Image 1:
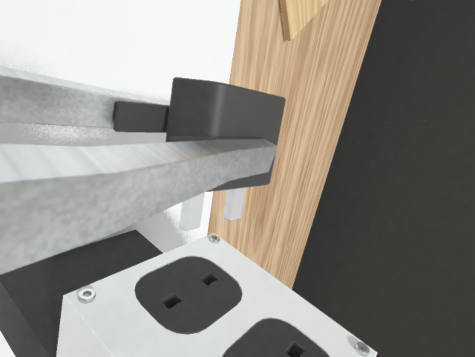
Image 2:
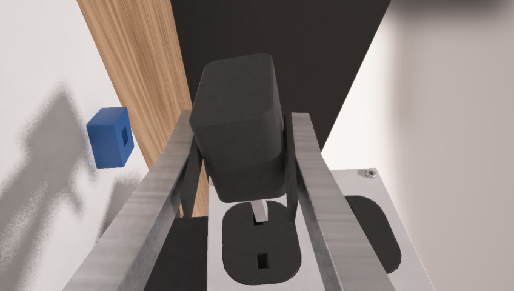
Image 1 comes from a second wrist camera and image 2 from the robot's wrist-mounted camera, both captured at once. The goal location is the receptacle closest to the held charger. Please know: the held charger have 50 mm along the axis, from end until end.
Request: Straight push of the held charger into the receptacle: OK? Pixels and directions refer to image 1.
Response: Not yet. Tilt the held charger's tail end 8° to the right and 9° nearer to the camera, pivoting on its tip. Roll it 6° anticlockwise, as seen from its tail end. Then guide it straight in.
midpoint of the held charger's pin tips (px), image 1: [211, 223]
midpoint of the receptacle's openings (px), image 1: [191, 288]
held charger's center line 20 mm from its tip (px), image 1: [219, 171]
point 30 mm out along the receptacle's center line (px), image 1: [210, 229]
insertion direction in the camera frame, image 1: [-0.28, 0.89, 0.37]
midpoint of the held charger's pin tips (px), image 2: [262, 192]
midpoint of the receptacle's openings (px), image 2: [260, 238]
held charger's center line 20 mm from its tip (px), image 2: [253, 156]
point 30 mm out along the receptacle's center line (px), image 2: [262, 197]
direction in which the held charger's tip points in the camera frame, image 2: [0.18, 0.75, 0.64]
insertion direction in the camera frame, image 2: [-0.02, 0.74, 0.68]
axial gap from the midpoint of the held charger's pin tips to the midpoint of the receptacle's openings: 33 mm
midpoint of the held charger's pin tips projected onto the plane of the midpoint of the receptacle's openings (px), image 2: [260, 238]
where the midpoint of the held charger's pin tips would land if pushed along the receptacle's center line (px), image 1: [191, 289]
